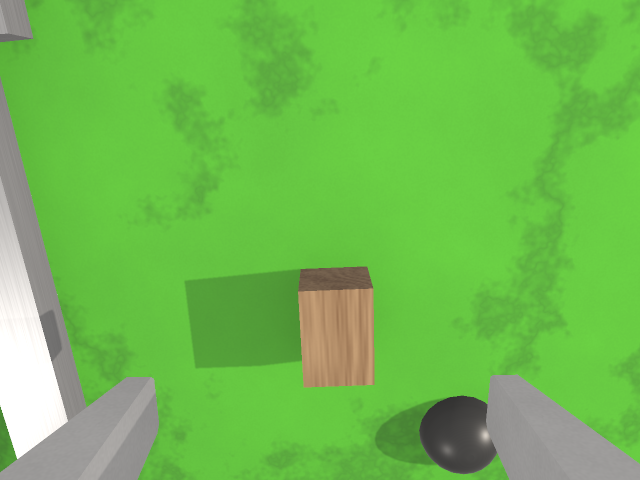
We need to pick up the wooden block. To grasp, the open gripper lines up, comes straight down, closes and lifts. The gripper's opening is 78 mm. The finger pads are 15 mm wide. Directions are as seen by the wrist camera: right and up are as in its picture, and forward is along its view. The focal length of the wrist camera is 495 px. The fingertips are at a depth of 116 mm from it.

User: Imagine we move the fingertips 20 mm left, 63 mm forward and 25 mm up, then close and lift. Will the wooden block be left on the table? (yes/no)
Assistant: yes

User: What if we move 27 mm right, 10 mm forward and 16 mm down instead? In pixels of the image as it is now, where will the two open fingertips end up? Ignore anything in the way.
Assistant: (273, 450) and (580, 449)

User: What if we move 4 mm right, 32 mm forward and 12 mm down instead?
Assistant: (206, 405) and (465, 403)
